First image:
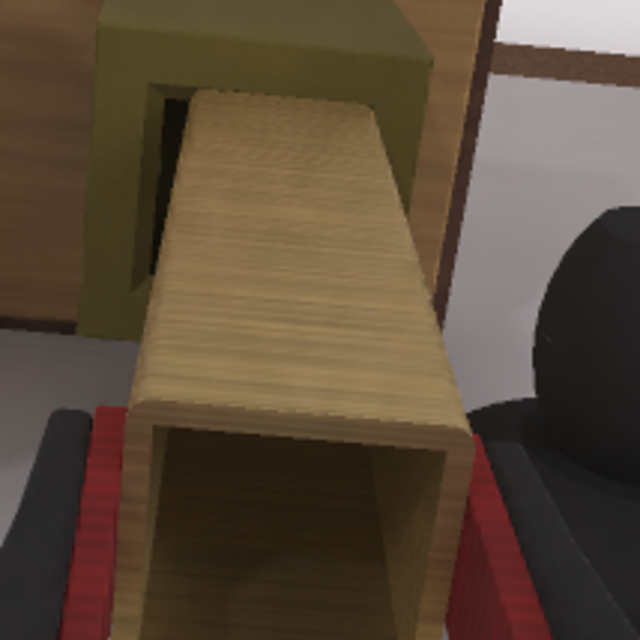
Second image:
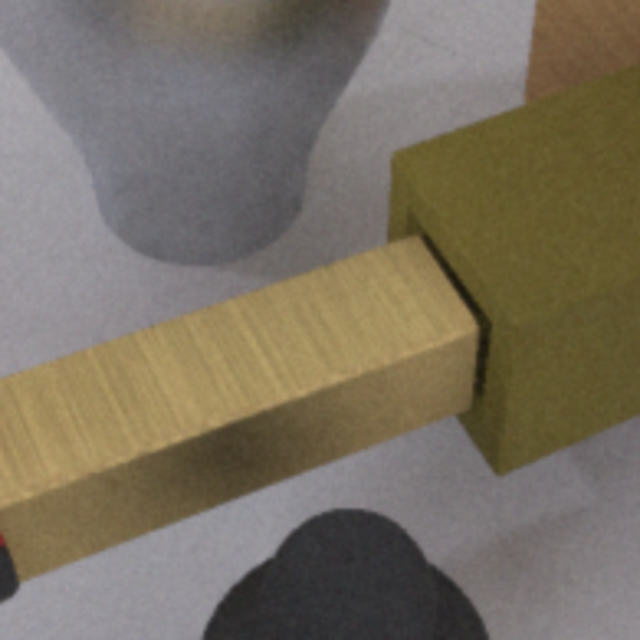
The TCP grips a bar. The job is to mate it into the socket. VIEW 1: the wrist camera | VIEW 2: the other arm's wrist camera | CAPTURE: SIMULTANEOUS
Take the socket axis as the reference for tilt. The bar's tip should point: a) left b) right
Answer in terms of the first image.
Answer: a

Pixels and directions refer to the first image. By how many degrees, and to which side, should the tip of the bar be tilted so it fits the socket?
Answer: 2° to the left

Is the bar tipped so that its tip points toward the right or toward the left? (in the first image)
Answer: Its tip points toward the right.

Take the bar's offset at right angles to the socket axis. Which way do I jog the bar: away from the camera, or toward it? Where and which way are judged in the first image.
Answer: away

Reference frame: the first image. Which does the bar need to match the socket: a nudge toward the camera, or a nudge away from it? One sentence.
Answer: It needs a nudge away from the camera.

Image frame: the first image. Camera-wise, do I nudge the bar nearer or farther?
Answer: farther

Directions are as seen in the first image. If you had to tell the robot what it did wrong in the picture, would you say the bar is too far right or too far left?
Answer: I'd say it's too far right.
